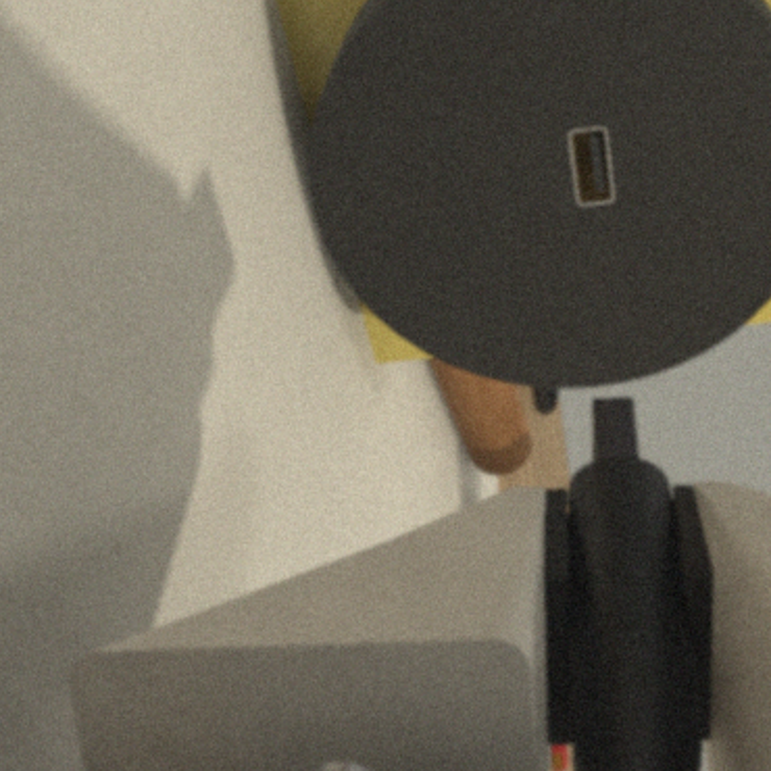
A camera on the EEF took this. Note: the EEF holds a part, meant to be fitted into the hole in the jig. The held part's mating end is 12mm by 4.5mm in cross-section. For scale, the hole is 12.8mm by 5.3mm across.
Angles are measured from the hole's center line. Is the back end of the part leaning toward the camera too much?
Yes
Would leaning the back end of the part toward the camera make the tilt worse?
Yes
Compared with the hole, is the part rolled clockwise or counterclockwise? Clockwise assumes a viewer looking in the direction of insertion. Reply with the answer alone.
Clockwise
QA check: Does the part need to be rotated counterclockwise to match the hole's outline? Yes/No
Yes
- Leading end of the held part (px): [612, 439]
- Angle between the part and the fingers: 14°
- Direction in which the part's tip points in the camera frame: [-0.03, -0.52, 0.85]
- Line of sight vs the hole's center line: 29°
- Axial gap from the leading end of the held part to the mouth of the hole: 62 mm
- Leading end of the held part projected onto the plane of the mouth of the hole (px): [592, 168]
